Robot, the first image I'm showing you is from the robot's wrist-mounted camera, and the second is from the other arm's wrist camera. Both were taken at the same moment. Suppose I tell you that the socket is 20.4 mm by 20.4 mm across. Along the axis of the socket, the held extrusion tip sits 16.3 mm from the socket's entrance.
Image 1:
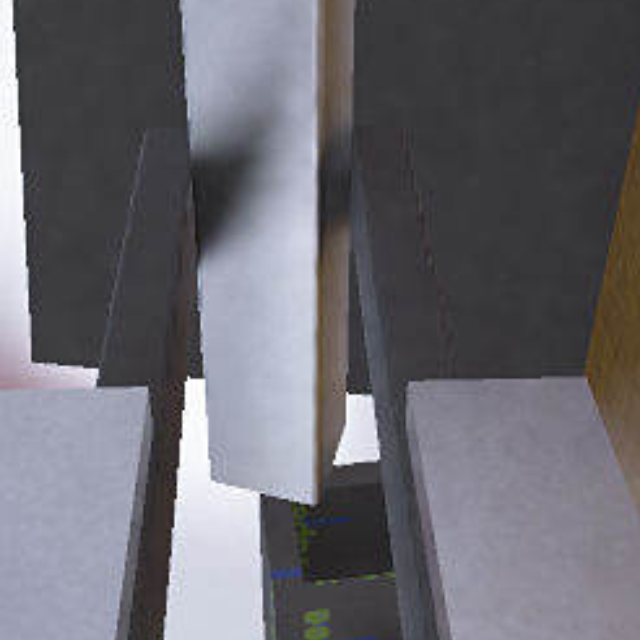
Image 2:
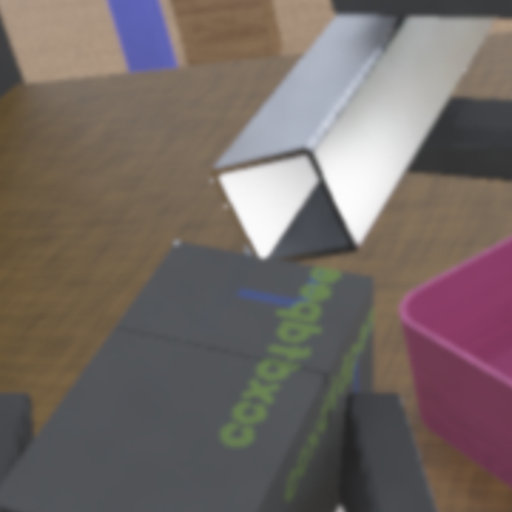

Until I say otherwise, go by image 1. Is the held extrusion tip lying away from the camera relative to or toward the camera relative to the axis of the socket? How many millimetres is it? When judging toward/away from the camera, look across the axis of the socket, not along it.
Away, 2.7 mm
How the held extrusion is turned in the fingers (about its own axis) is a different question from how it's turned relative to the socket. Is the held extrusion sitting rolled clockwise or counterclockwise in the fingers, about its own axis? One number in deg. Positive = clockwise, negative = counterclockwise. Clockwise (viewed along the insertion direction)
17.6
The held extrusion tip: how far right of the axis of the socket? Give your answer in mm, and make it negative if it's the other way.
-12.9
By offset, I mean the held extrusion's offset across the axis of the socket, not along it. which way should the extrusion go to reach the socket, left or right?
right
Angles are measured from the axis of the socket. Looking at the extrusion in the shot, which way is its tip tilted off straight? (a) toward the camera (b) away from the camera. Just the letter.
b
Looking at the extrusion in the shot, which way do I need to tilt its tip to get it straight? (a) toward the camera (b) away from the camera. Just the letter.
a
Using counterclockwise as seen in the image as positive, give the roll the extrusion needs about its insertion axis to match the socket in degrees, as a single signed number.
23.5
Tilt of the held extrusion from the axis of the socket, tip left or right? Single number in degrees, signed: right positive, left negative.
-0.5
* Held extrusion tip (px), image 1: (279, 449)
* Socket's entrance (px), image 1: (351, 529)
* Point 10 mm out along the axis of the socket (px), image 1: (352, 488)
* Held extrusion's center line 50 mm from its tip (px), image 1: (275, 215)
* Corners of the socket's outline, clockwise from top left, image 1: (289, 492), (394, 480), (419, 569), (303, 583)
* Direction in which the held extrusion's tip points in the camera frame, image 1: [0.01, 0.89, 0.46]
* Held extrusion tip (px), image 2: (283, 210)
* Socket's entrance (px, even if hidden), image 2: (277, 337)
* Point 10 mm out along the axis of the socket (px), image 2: (299, 298)
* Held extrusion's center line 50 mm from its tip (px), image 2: (385, 65)
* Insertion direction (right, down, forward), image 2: [-0.41, 0.64, -0.65]
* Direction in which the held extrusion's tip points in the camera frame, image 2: [-0.44, 0.63, -0.64]
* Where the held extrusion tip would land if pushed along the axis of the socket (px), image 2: (245, 270)
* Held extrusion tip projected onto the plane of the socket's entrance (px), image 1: (281, 517)
